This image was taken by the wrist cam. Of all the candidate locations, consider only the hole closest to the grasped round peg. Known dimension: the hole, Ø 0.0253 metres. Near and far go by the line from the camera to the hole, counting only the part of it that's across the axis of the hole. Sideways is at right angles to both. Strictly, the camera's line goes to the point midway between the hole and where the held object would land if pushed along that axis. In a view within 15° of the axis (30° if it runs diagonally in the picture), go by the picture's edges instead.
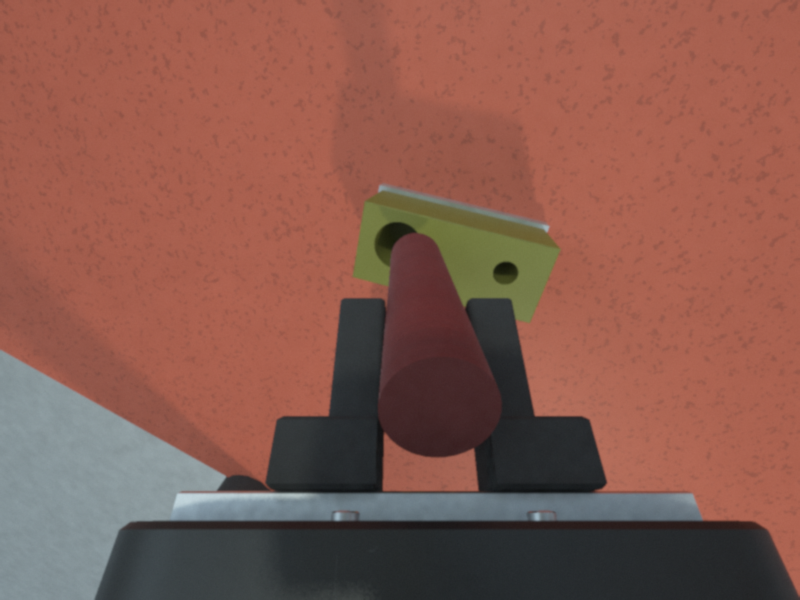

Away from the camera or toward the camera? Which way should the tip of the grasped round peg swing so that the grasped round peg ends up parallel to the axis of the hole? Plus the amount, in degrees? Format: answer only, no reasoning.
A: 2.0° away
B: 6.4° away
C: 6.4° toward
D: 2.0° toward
C
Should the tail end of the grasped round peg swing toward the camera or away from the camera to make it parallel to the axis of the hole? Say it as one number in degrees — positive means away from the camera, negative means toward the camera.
+6.4
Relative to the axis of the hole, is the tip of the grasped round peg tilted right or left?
left
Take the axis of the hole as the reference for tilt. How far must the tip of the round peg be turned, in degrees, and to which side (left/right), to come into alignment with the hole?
7.6 degrees, right
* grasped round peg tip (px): (415, 257)
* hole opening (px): (397, 246)
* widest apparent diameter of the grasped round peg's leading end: 50 px
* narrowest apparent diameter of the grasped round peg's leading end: 48 px
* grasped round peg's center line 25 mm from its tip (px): (418, 273)
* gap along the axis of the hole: 18.1 mm
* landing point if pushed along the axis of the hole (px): (420, 247)
